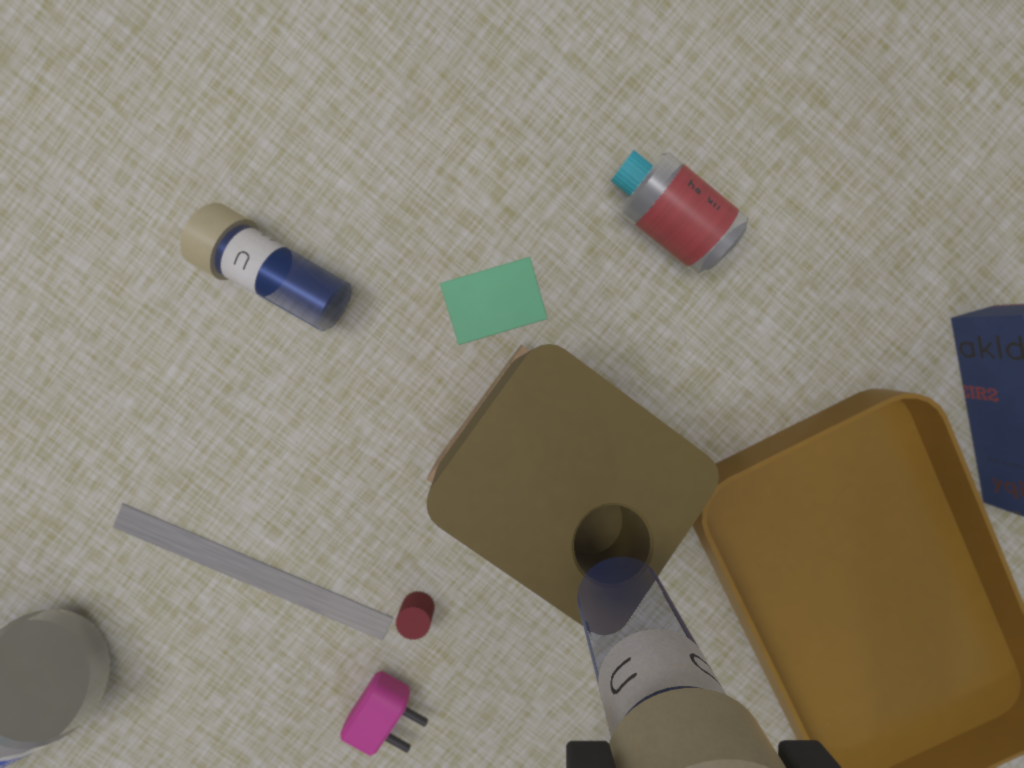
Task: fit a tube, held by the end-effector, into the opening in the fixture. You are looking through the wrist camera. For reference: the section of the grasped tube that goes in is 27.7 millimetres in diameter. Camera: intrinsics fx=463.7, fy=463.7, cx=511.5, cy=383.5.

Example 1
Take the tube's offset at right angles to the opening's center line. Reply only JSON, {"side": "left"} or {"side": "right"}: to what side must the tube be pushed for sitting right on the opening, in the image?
{"side": "right"}
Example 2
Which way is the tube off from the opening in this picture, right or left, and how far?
Left, 4 mm
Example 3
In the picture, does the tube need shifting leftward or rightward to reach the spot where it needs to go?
It needs shifting rightward.
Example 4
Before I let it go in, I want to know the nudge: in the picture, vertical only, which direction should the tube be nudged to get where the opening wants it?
Up
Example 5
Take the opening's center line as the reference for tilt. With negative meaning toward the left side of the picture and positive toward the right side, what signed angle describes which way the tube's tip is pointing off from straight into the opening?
+5°
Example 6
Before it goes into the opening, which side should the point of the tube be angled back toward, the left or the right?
It should be angled back toward the left.
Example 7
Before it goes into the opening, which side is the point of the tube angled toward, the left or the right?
It's angled toward the right.
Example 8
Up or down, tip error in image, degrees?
Up 10°
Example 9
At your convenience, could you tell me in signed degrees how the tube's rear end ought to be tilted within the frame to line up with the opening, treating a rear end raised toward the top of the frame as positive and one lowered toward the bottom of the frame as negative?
+10°
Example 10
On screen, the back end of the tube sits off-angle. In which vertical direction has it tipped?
Down
